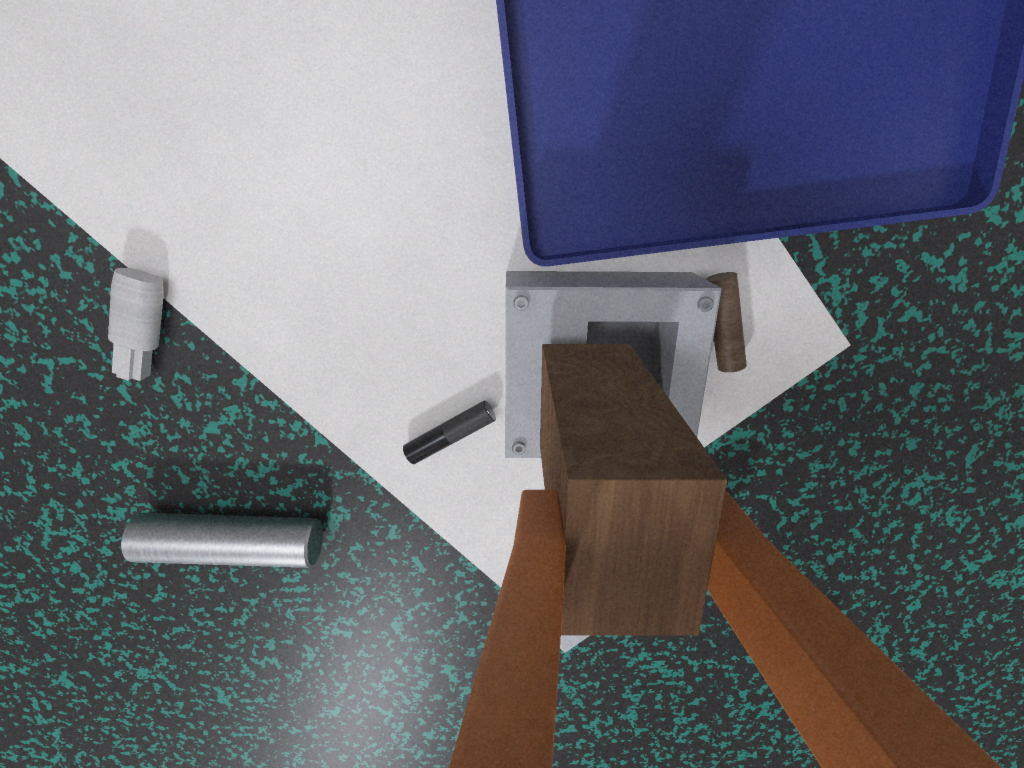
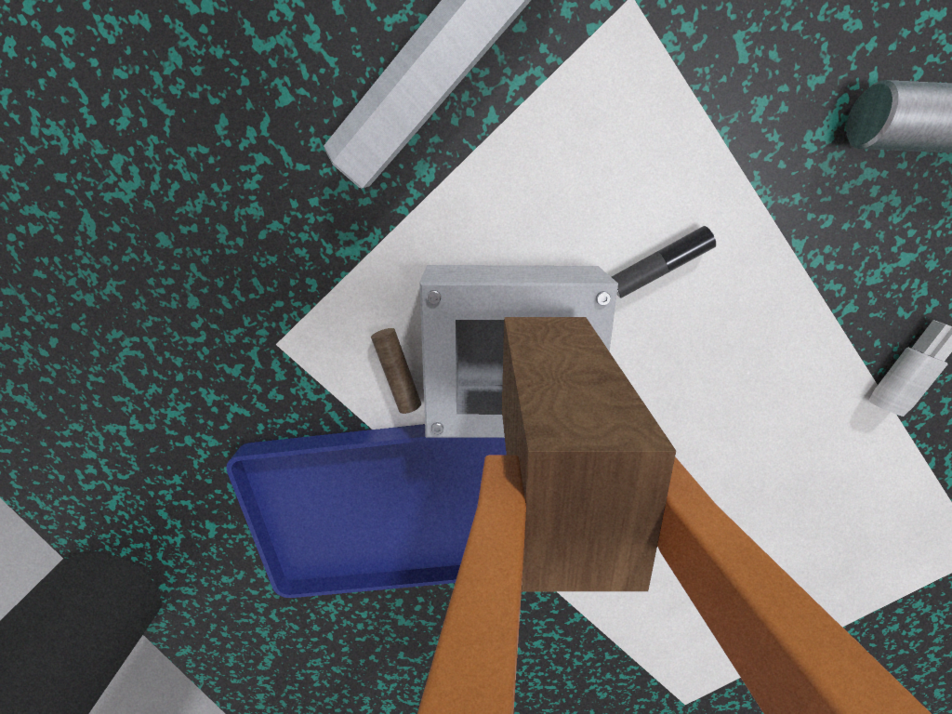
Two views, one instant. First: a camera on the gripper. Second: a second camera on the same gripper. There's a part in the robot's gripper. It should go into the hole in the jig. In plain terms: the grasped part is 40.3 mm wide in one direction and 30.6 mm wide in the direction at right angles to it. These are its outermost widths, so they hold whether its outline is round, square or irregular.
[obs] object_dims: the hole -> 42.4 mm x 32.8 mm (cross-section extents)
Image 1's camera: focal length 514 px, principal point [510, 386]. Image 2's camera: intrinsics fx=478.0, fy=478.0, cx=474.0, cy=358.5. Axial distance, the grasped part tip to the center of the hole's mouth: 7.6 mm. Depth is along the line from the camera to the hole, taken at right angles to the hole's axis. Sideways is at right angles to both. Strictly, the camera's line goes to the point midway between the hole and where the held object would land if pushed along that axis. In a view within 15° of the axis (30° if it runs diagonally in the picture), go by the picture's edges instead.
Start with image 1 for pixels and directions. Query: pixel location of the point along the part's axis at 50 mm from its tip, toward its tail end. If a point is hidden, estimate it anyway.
[606, 468]

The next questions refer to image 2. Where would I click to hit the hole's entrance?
[495, 369]

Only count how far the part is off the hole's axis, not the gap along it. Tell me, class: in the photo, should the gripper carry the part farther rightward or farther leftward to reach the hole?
It should carry it farther leftward.

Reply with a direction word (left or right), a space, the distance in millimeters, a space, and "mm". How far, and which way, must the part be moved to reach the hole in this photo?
left 18 mm

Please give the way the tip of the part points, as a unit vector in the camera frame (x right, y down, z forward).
[0.00, -0.40, 0.92]

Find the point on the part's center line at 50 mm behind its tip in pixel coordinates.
[563, 434]

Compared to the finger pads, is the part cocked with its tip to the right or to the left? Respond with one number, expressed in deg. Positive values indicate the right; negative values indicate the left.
0.0

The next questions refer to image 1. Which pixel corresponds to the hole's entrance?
[628, 376]

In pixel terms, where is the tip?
[582, 396]

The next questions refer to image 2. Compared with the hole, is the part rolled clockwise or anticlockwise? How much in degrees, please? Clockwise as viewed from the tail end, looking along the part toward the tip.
anticlockwise, 0.4°

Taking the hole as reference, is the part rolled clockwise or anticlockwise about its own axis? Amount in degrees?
anticlockwise, 0.4°

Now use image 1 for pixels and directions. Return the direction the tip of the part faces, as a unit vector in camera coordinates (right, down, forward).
[0.00, -0.37, 0.93]

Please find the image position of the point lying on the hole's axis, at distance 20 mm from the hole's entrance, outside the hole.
[640, 398]

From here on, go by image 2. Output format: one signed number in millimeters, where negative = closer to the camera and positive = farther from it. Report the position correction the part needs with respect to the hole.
1

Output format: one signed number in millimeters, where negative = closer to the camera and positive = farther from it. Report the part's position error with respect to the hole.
-1

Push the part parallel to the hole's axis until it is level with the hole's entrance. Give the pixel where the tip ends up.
[539, 358]

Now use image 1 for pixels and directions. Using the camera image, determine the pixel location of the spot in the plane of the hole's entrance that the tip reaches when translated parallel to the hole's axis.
[580, 388]

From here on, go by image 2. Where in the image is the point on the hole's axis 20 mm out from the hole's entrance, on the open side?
[498, 391]

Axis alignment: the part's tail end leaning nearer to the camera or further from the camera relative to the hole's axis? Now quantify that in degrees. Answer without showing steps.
further, 0.5°

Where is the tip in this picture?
[541, 365]
